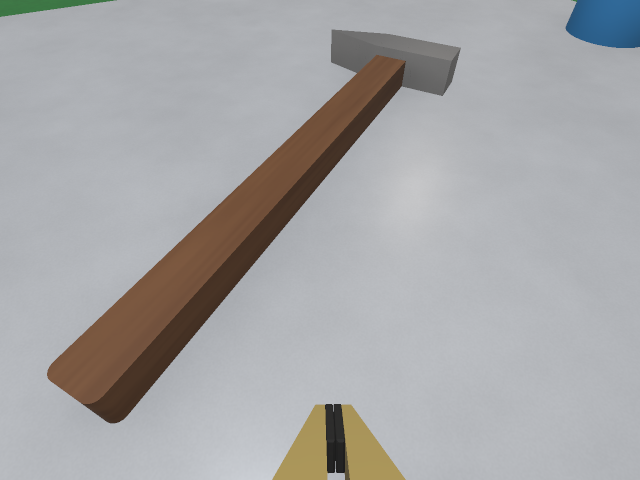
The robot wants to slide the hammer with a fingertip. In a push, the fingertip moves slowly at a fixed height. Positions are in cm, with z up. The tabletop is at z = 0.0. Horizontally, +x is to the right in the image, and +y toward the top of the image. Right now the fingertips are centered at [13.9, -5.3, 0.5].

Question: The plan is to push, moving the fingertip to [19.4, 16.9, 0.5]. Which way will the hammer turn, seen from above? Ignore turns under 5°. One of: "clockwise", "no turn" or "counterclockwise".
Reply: counterclockwise

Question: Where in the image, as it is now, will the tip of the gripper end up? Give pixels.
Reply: [407, 66]

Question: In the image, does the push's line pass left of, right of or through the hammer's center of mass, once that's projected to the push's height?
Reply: Right of it

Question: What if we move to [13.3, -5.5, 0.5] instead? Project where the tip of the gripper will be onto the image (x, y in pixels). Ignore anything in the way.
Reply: [312, 424]

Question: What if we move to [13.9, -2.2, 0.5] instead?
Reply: [330, 317]

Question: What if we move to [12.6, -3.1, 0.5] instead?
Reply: [289, 342]
